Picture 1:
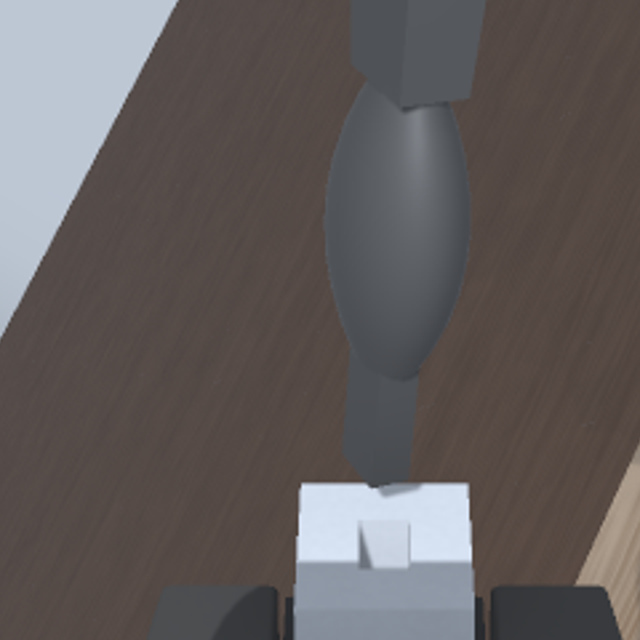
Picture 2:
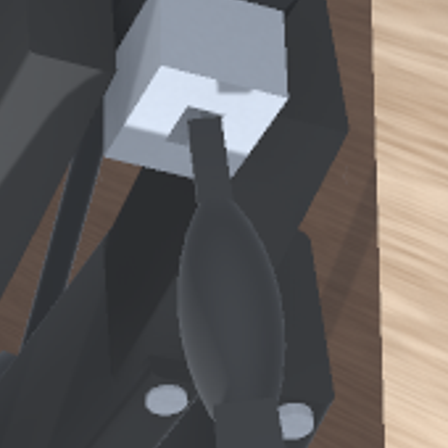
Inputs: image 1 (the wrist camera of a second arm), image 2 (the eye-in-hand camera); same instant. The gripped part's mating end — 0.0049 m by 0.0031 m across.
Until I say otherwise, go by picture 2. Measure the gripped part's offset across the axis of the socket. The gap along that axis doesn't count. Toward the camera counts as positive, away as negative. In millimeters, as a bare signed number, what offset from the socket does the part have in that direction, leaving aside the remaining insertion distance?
4
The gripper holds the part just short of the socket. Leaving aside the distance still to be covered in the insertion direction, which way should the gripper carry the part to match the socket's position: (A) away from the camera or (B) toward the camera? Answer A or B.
A
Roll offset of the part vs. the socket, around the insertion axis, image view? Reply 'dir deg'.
ccw 26
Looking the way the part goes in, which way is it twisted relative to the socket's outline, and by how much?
Counterclockwise, 26°
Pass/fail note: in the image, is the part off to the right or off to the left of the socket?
Off to the right
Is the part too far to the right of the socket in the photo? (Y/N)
Y
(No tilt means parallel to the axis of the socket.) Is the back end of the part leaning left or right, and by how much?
Right, 5°
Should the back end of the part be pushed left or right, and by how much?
Left, 5°
